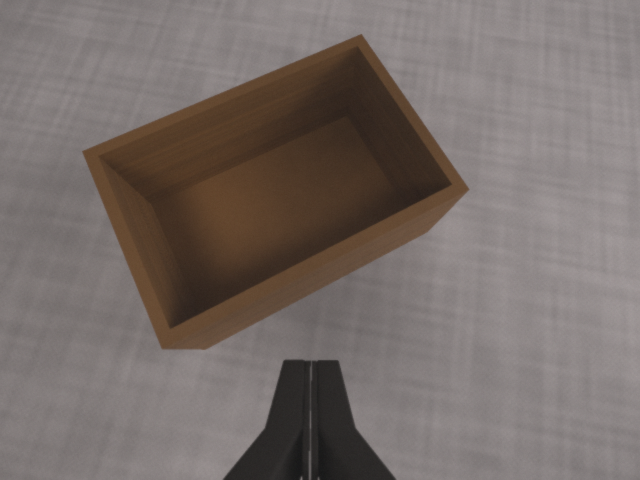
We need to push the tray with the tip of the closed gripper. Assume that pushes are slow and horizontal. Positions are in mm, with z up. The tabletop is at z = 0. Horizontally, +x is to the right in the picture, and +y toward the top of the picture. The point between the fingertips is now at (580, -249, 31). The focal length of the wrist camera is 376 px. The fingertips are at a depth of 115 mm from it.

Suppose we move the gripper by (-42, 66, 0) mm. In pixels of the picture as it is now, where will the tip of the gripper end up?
(192, 182)

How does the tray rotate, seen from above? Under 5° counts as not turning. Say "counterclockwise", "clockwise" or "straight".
clockwise

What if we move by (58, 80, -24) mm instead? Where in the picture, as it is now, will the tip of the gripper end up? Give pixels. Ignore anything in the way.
(445, 179)

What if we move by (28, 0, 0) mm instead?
(401, 380)

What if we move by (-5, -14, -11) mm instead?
(294, 424)

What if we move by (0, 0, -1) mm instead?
(310, 380)

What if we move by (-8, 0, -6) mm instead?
(286, 379)

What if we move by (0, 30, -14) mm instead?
(311, 290)

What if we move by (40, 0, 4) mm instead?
(446, 381)
